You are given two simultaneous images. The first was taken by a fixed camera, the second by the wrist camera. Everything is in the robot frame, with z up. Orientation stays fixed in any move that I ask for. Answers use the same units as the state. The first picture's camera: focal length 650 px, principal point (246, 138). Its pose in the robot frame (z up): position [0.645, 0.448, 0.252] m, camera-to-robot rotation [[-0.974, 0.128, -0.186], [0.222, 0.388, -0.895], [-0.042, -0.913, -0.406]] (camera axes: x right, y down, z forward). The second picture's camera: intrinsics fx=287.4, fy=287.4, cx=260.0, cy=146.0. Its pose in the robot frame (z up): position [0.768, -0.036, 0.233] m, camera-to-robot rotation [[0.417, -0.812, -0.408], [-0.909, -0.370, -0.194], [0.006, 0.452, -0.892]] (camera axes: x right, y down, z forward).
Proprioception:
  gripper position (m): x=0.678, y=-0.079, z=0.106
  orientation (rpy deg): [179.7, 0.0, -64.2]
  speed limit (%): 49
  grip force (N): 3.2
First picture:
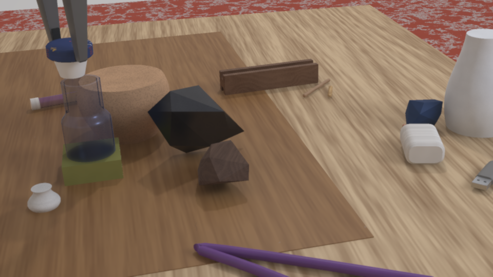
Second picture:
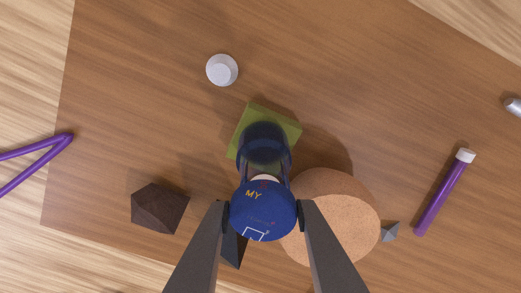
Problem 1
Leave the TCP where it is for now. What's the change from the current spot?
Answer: x=0.000, y=0.000, z=0.000
